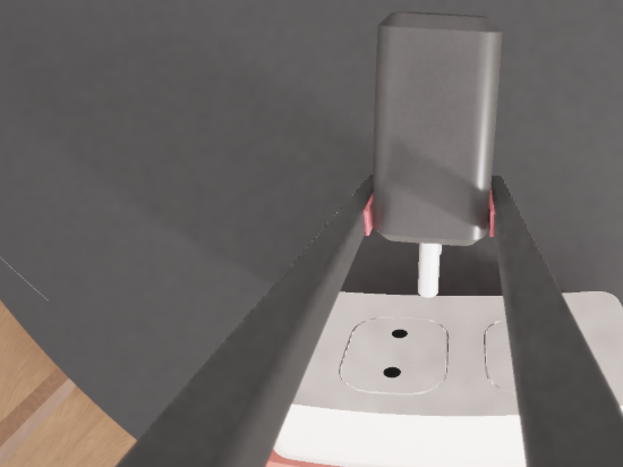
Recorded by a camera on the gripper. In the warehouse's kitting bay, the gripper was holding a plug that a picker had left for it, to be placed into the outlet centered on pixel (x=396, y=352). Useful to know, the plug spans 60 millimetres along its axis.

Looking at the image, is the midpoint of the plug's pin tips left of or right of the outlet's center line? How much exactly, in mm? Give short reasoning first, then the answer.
Leading end at (430, 272), outlet at (396, 352)
Gap along the axis ≈ 35.0 mm
Pushed straight in, it lands at (434, 380)
Its miss has a component of 36.1 px right
Scale that way ≈ 3.59 px/mm
Offset = 36.1 / 3.59 = 10.1 mm
Answer: 10.1 mm right

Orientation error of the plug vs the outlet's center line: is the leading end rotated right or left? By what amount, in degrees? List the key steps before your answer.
Leading end at (430, 272)
50 mm back along its center line: (440, 62)
If it were straight, that would be at (426, 61)
The difference has a component of 13.7 px right
At about 4.7 px/mm, that's 13.7 / 4.7 = 2.9 mm
Its rear end leans asin(2.9 / 50) = 3° that way, so its leading end points left
Answer: 3 degrees left

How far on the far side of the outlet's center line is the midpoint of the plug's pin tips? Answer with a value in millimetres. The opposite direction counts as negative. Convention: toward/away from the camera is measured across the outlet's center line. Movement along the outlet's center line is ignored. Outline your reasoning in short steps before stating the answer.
Leading end at (430, 272), outlet at (396, 352)
Gap along the axis ≈ 35.0 mm
Pushed straight in, it lands at (434, 380)
Its miss has a component of 30.2 px toward the camera
Scale that way ≈ 2.18 px/mm
Offset = 30.2 / 2.18 = 13.9 mm
Answer: -13.9

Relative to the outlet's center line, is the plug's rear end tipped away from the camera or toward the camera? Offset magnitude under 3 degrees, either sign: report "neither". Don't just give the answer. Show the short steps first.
If it were straight, the plug would be seen about 61° from end-on
It's seen about 60° from end-on
Its rear end leans 61 - 60 = 1° toward the camera, so its leading end points away from the camera
Answer: neither
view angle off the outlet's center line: 52 degrees
